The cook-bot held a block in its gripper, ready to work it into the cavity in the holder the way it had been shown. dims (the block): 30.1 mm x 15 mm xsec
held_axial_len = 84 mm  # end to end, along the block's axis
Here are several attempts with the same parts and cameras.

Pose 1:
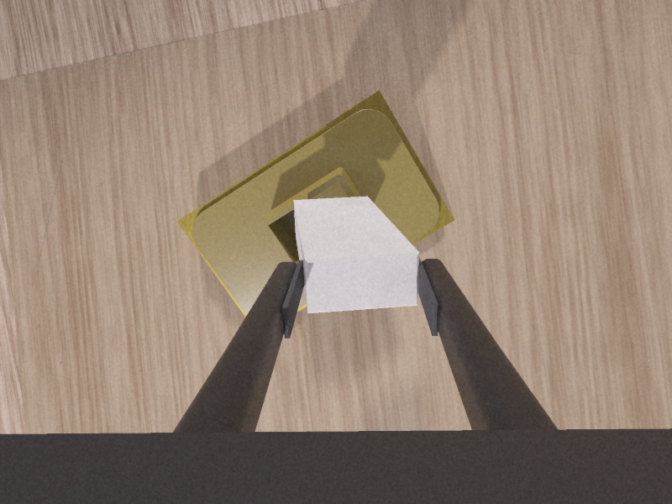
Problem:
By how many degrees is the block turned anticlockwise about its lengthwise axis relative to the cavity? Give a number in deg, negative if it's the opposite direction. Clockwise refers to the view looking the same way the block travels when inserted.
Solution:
-30
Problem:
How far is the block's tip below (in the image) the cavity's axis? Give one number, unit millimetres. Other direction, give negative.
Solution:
-6.5
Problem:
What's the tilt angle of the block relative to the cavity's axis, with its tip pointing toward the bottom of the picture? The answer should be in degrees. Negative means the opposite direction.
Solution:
0
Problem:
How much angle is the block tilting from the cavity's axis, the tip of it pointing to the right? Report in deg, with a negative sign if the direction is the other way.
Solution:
-8
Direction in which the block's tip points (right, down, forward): [-0.11, -0.29, 0.95]

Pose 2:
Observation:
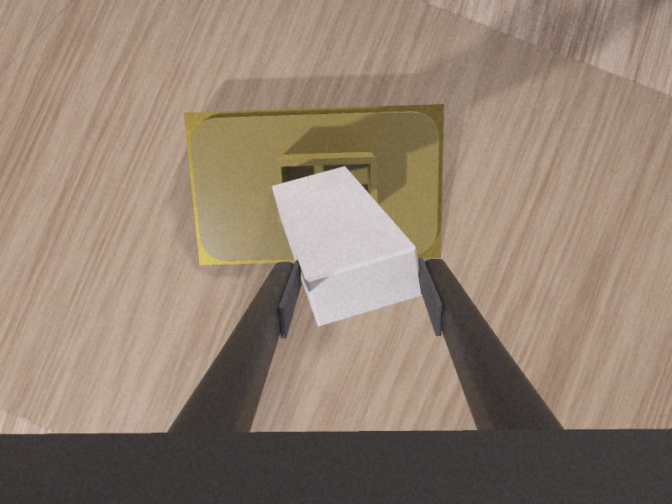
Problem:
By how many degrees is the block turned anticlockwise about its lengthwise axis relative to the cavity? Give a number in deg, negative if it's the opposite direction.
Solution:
+11
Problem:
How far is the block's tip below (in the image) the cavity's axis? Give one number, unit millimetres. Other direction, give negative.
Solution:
-0.2
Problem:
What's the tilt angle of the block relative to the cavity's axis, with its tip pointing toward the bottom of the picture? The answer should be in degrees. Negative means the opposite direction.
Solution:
-9
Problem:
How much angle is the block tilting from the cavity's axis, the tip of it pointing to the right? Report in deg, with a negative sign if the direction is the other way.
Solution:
-12
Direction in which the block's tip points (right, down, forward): [-0.21, -0.41, 0.89]

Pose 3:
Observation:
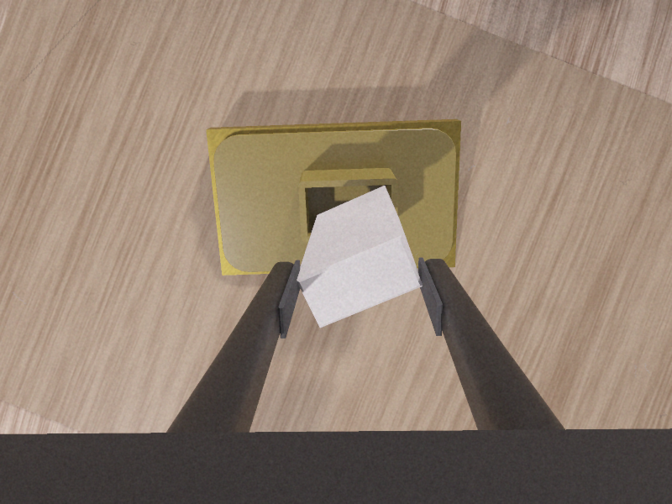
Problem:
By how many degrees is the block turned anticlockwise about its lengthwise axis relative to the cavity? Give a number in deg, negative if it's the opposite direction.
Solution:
+23
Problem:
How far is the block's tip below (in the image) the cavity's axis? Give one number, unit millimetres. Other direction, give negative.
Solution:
+0.1
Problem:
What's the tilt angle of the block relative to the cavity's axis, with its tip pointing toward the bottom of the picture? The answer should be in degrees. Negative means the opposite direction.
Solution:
+3
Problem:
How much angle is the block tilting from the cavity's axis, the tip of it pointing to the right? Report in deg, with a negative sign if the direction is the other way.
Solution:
+3
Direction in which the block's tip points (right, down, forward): [0.03, -0.28, 0.96]

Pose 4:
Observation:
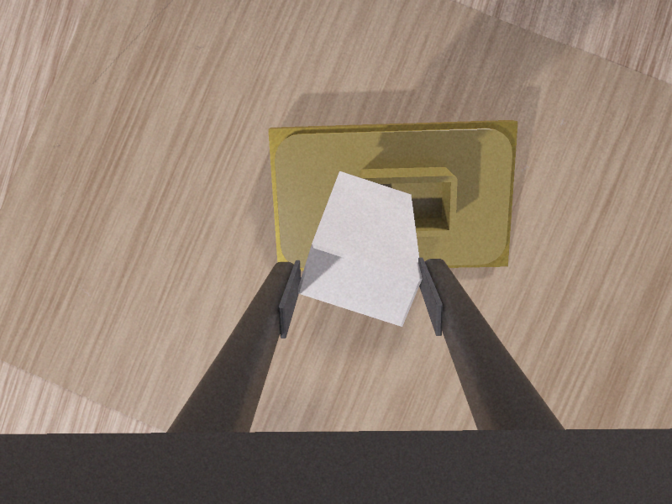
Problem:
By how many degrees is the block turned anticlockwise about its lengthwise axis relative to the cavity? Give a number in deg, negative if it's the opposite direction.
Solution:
-19
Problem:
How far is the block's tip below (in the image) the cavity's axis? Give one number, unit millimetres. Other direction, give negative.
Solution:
-6.7
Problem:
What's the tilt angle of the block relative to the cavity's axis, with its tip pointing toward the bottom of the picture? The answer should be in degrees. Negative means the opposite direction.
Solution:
-4
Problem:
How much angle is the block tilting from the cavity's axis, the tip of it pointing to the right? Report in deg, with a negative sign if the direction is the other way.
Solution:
+3
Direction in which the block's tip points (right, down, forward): [0.09, -0.37, 0.92]

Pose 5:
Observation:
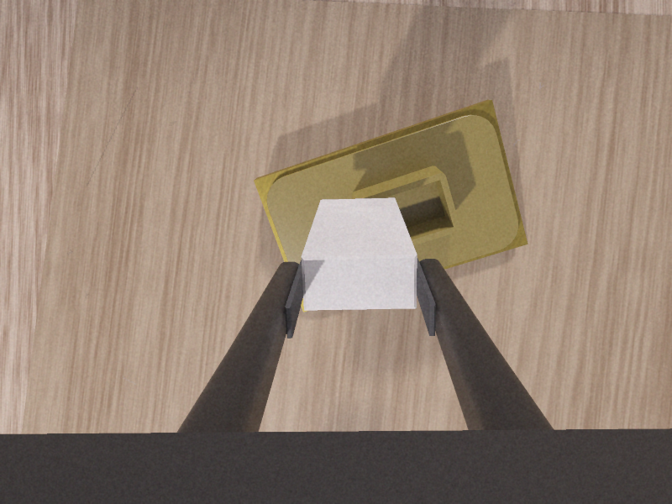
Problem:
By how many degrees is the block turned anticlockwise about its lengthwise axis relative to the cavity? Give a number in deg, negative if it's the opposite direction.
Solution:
-17
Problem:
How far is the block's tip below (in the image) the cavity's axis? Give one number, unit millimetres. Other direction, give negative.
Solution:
-2.3
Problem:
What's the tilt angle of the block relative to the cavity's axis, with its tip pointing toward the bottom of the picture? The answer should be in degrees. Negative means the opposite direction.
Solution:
0
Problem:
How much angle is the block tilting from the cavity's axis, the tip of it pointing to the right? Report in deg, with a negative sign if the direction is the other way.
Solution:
0
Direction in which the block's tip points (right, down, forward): [0.03, -0.28, 0.96]

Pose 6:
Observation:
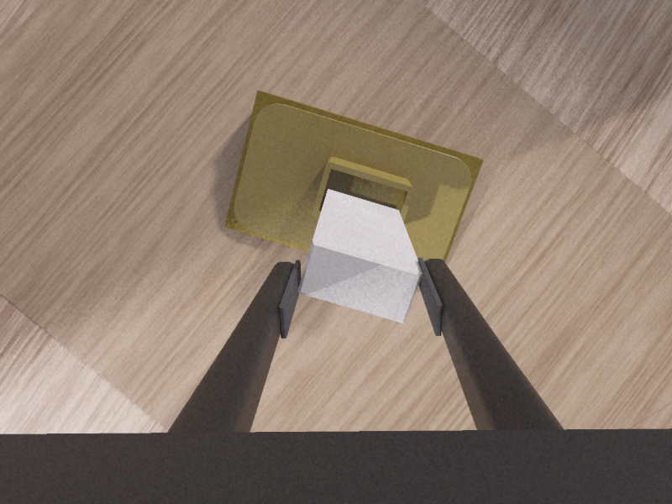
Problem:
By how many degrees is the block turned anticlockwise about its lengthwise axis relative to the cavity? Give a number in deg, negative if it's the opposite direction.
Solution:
0
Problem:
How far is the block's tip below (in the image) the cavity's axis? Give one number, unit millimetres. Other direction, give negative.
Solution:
+0.7
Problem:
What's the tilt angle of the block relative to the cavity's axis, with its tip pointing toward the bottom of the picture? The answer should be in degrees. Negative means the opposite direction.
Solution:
0
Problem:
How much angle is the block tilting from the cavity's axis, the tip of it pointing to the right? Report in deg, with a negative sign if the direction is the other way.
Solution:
0
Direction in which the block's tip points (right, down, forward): [0.03, -0.28, 0.96]
